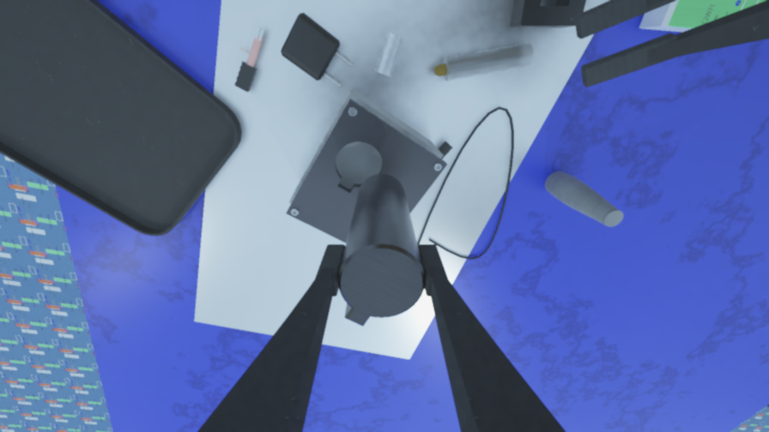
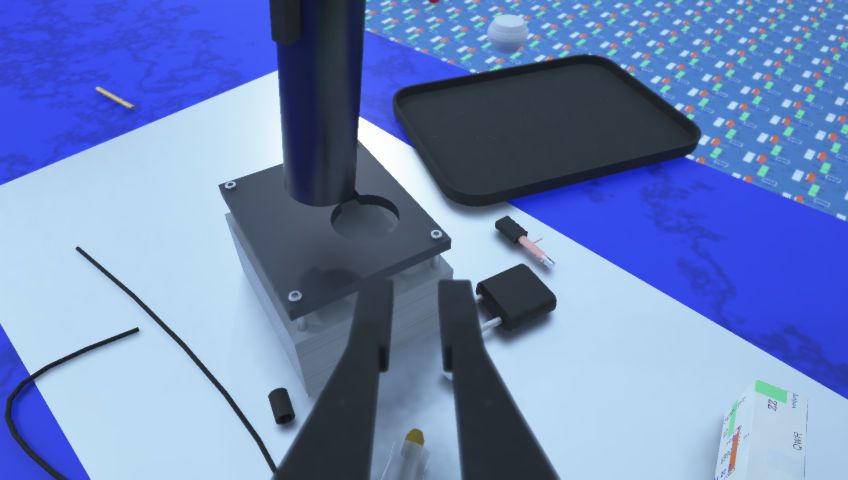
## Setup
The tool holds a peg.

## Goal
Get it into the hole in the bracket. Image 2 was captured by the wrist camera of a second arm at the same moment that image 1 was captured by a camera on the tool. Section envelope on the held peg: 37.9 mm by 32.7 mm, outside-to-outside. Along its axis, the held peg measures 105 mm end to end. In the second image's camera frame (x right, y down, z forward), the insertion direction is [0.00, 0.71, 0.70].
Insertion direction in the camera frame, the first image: [-0.06, -0.47, 0.88]
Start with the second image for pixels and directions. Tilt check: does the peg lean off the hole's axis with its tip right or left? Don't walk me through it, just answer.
Left
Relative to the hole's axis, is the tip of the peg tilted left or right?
Left
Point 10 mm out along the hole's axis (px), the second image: [363, 202]
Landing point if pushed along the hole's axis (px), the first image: [379, 182]
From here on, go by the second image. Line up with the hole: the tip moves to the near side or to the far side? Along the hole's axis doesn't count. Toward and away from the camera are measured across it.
Far side
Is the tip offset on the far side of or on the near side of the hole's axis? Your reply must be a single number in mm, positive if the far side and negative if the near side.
-5
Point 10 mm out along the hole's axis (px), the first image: [359, 169]
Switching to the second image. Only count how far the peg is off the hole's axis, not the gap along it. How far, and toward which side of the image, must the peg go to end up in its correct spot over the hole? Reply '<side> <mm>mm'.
right 20mm
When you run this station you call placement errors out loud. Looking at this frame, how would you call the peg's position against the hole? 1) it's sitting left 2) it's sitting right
1
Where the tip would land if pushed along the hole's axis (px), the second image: [326, 227]
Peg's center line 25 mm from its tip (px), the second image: [320, 141]
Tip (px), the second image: [320, 185]
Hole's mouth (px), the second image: [365, 216]
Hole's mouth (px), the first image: [359, 165]
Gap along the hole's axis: 27 mm
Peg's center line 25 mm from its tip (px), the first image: [381, 209]
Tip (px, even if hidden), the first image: [381, 196]
